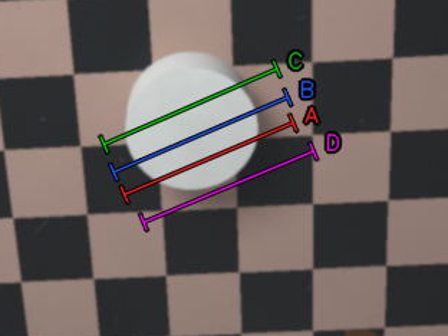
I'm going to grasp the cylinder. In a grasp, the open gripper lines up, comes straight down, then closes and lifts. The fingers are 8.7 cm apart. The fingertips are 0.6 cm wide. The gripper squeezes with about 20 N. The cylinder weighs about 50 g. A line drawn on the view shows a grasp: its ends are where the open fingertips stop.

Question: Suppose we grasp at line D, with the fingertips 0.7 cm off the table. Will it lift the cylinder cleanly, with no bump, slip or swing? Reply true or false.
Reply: false
